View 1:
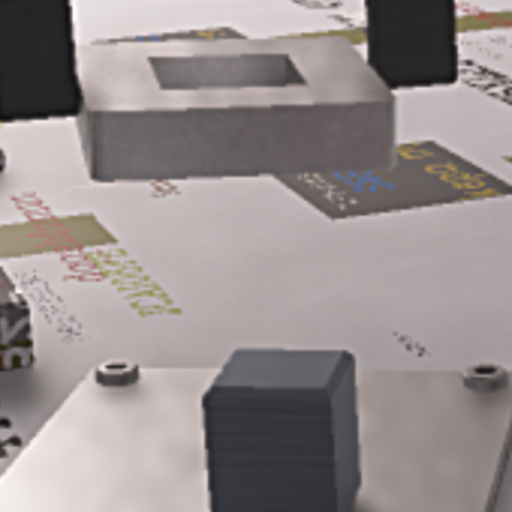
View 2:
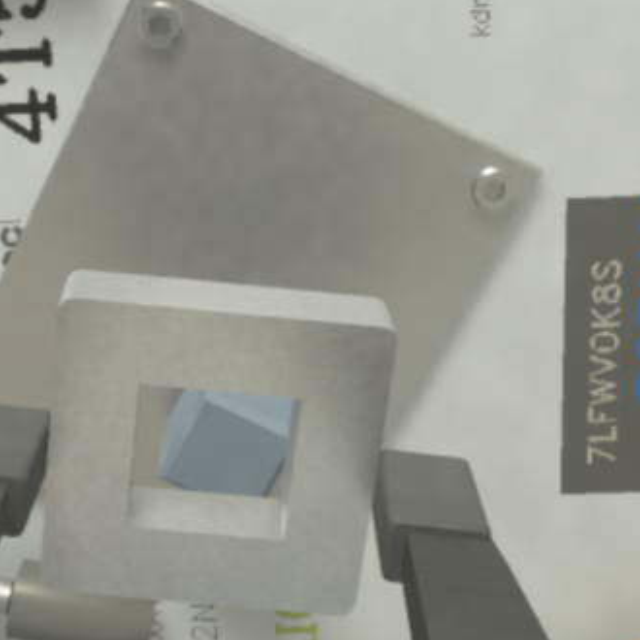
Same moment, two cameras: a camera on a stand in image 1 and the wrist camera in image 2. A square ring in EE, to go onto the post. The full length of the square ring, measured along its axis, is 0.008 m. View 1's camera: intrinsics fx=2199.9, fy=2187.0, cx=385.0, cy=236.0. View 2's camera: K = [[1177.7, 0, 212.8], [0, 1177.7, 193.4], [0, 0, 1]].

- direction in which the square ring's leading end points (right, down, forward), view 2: [0.00, -0.30, 0.95]
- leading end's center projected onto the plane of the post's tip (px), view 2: (222, 344)
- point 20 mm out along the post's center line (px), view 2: (221, 537)
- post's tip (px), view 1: (279, 367)
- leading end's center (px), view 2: (213, 426)
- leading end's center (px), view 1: (226, 137)
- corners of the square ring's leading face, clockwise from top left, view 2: (68, 267), (388, 297), (346, 572), (49, 545)
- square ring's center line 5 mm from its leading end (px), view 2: (212, 448)
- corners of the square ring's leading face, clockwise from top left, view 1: (71, 107), (344, 98), (398, 170), (90, 183)
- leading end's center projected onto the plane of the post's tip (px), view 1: (239, 327)
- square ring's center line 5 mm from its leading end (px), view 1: (226, 97)

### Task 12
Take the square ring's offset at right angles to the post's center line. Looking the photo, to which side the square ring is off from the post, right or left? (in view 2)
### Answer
Left
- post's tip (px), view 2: (228, 459)
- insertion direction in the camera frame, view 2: [0.05, -0.26, 0.96]

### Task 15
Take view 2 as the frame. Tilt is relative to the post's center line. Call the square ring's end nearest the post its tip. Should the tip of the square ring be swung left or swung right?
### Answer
It should be swung right.

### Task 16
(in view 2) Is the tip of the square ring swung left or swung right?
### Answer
It's swung left.

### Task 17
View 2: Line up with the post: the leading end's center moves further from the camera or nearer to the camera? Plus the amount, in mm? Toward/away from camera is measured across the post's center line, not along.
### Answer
further, 16.8 mm

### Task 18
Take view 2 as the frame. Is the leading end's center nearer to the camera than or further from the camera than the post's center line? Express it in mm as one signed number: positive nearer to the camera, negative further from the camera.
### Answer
16.8

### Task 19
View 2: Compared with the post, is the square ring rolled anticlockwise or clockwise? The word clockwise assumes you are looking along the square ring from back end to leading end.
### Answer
anticlockwise
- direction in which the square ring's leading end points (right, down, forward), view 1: [-0.01, 0.95, 0.30]

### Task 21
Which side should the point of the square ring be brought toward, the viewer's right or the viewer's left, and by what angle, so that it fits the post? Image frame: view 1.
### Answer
The viewer's right, 3°
